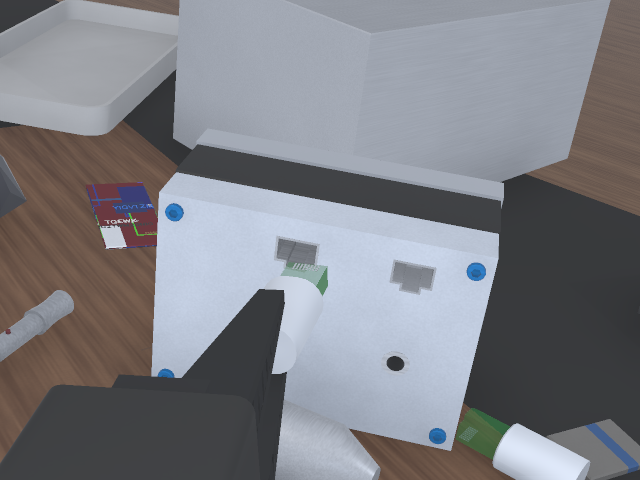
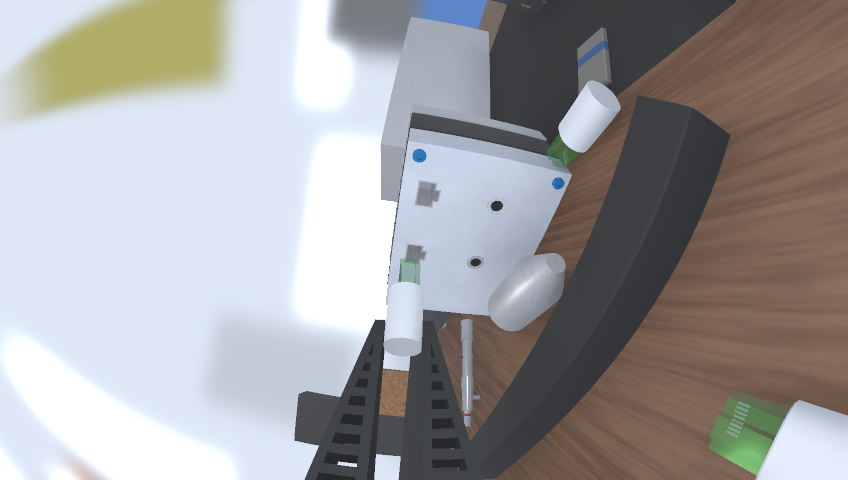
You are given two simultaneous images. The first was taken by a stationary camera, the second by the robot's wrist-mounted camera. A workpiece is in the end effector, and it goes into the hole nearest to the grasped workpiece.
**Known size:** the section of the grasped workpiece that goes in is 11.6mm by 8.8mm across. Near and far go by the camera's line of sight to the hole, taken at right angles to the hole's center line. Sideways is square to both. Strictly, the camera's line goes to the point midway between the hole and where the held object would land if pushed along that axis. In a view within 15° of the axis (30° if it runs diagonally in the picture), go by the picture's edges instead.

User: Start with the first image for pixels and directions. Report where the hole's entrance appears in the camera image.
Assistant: (296, 252)
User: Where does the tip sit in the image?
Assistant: (308, 273)
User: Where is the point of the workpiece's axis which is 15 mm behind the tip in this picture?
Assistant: (293, 298)
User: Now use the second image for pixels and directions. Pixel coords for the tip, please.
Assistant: (408, 266)
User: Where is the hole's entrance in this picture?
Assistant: (413, 254)
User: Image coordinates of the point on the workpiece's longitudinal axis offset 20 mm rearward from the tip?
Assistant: (405, 302)
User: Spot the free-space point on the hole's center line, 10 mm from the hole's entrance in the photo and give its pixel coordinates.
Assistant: (412, 268)
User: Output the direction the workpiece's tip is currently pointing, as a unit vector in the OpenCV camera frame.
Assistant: [0.02, -0.70, 0.71]
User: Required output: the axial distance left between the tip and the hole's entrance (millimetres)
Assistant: 16
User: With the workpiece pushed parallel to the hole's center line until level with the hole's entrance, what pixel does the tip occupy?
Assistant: (410, 243)
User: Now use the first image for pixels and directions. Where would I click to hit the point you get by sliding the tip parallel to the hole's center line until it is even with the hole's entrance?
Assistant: (318, 248)
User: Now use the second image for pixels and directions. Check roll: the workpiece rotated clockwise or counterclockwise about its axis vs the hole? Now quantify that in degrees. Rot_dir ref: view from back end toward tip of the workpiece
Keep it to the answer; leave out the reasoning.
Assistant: 8.6 degrees counterclockwise
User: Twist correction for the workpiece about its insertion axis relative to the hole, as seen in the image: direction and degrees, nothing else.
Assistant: clockwise 8.6°
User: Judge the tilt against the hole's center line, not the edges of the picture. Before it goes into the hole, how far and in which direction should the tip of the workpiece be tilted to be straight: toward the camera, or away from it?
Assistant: 4.8° away from the camera
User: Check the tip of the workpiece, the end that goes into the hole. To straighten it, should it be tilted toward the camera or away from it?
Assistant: Away from it
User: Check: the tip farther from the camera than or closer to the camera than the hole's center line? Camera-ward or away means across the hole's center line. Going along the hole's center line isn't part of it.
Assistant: Closer
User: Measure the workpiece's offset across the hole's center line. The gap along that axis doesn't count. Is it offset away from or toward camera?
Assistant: Toward
